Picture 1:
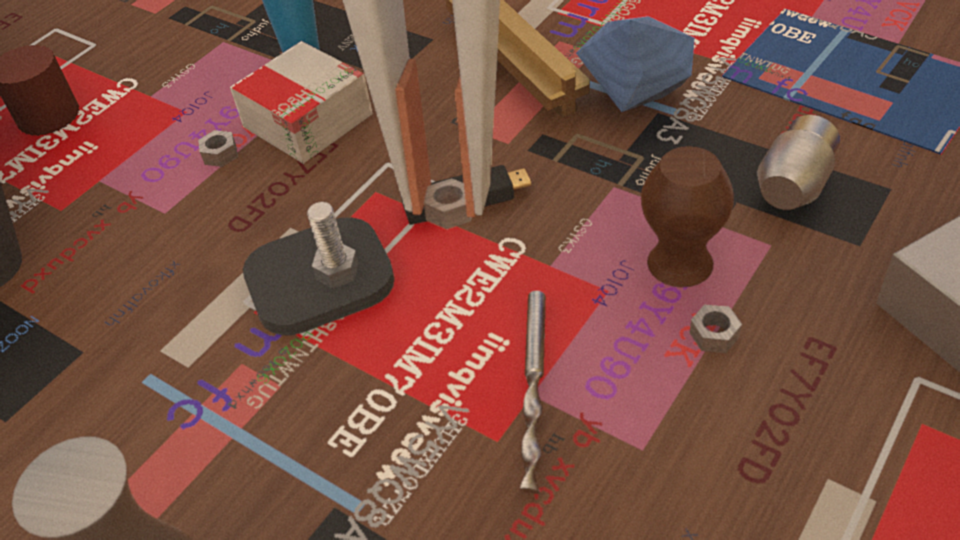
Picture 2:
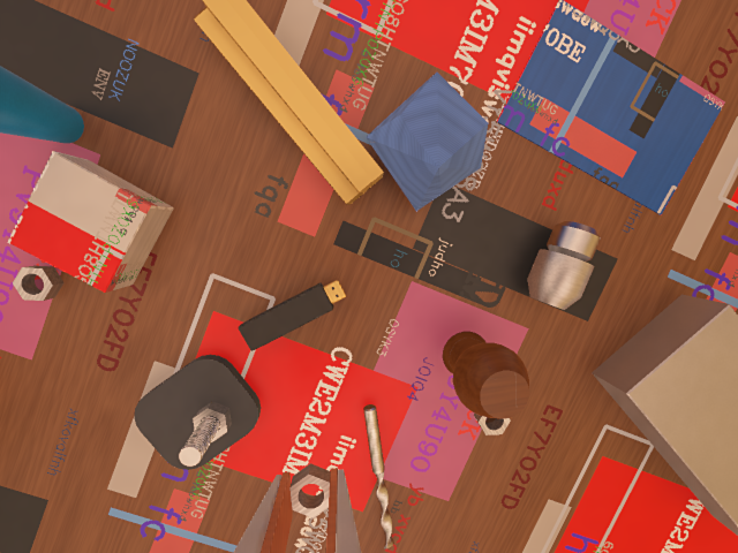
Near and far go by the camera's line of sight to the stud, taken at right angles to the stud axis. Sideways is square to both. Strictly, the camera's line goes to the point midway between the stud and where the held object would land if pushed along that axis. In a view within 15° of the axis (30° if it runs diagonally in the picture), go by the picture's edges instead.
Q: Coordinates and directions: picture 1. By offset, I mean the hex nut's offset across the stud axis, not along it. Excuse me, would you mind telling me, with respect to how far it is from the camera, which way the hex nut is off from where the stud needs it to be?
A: Too near the camera
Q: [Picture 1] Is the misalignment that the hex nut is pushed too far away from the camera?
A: No
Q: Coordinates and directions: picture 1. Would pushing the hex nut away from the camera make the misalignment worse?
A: No
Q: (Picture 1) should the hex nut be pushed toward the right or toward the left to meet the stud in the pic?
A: toward the left
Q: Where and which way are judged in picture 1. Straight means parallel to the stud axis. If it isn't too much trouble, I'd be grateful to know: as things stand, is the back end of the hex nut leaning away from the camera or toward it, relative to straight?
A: Away
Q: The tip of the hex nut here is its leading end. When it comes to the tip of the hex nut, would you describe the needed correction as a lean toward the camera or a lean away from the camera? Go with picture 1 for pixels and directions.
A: Away
